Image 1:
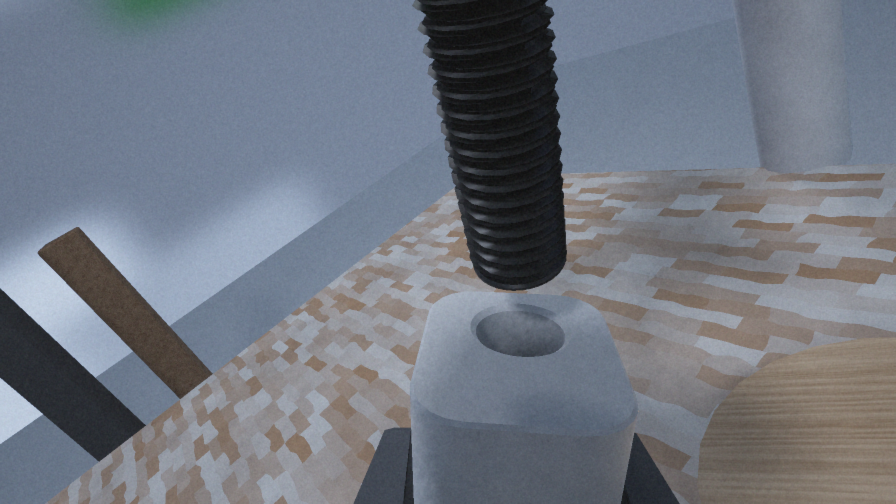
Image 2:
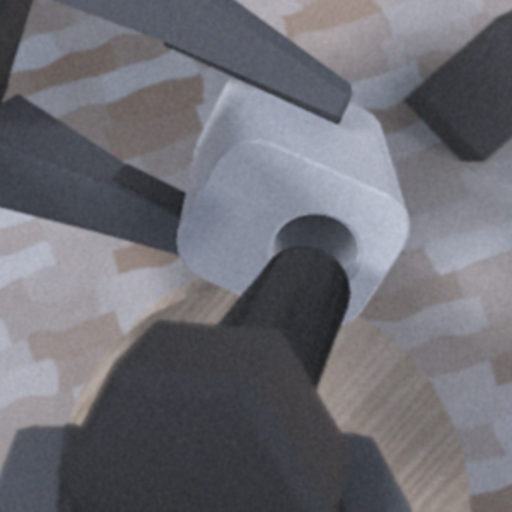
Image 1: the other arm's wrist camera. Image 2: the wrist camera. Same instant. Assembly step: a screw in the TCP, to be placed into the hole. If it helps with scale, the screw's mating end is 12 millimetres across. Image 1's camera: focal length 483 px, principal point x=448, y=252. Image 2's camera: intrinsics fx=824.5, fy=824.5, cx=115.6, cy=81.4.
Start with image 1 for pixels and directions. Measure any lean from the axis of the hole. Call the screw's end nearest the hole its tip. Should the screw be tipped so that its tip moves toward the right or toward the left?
Its tip should move toward the left.

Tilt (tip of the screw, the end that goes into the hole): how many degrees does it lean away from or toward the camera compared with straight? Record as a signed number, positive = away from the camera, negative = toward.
19°

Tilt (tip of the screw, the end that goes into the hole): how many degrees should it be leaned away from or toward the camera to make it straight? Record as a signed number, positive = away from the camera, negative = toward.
-19°

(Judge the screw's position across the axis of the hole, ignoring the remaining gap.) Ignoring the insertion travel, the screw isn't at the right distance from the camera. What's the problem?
It's too close to the camera.

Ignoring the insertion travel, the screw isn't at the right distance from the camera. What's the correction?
Move it farther from the camera.

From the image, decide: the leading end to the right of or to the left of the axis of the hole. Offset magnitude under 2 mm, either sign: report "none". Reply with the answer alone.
none
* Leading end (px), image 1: x=519, y=259
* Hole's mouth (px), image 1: x=520, y=327
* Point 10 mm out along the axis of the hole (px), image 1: x=524, y=261
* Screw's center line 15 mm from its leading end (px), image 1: x=504, y=153
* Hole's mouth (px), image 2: x=315, y=253
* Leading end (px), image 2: x=306, y=285
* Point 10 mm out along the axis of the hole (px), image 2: x=318, y=292
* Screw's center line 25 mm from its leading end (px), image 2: x=267, y=352
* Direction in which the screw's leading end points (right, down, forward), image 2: [0.38, -0.06, 0.92]
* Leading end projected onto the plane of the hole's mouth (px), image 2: x=303, y=242
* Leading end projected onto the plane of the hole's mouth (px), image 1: x=514, y=336
